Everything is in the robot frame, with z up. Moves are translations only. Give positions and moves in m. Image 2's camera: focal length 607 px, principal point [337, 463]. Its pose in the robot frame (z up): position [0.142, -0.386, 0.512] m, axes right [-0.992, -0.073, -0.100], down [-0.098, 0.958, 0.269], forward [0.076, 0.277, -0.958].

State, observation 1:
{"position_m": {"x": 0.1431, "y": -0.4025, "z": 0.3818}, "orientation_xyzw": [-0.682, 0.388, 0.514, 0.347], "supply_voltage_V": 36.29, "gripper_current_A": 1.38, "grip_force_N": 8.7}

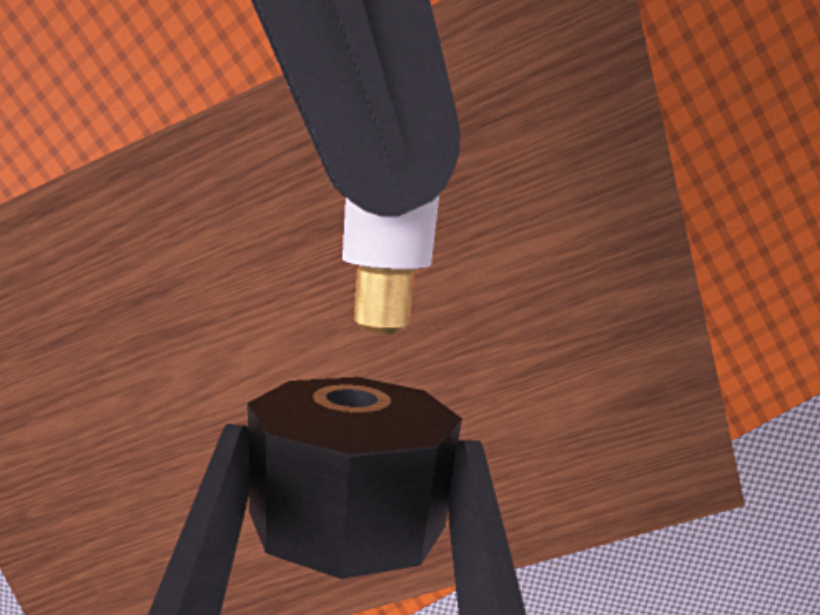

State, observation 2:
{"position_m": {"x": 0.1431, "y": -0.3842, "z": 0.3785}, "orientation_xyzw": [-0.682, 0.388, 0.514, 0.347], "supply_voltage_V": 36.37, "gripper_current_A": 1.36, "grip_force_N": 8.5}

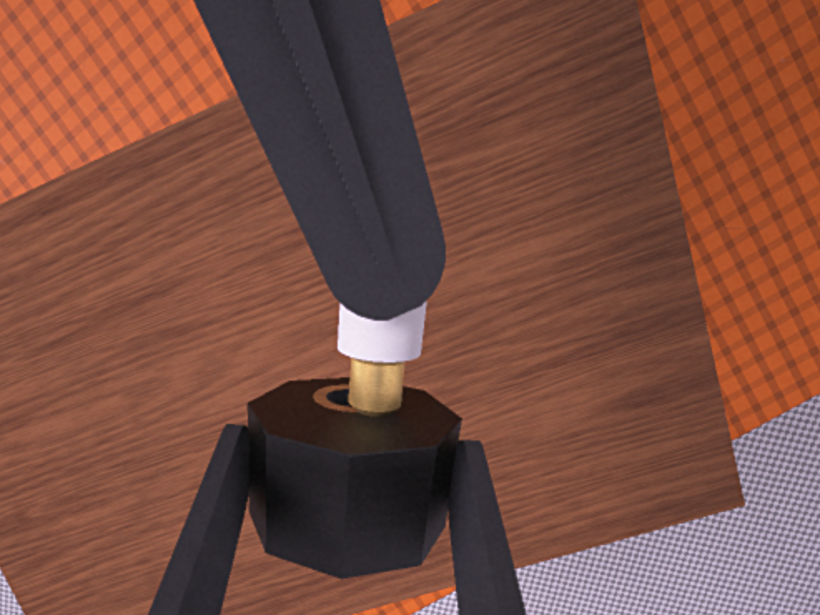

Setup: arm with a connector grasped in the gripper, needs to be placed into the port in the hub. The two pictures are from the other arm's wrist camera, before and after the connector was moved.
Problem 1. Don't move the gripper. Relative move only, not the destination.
{"x": 0.0000, "y": 0.0000, "z": 0.0000}
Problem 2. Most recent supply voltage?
36.37 V
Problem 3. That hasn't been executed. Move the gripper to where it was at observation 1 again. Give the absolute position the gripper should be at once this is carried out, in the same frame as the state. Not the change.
{"x": 0.1431, "y": -0.4025, "z": 0.3818}
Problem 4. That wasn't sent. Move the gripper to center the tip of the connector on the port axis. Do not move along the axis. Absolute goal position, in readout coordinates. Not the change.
{"x": 0.1488, "y": -0.3854, "z": 0.3715}
